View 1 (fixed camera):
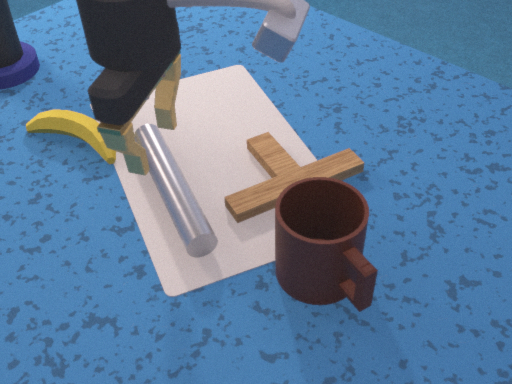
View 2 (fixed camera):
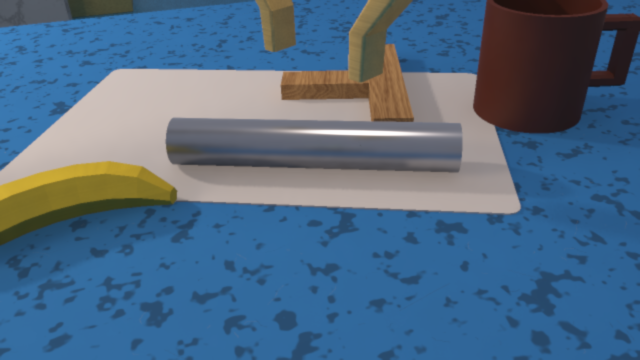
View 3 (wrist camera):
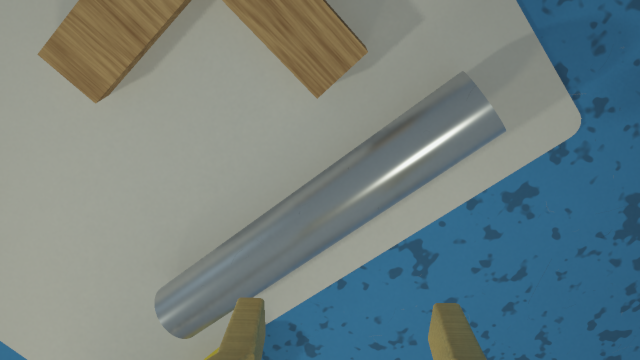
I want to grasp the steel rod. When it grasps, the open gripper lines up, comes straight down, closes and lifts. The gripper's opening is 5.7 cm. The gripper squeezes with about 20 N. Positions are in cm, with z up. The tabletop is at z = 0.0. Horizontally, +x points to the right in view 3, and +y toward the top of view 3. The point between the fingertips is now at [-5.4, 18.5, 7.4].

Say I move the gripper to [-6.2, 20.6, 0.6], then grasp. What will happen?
A finger hits the steel rod on the way in.
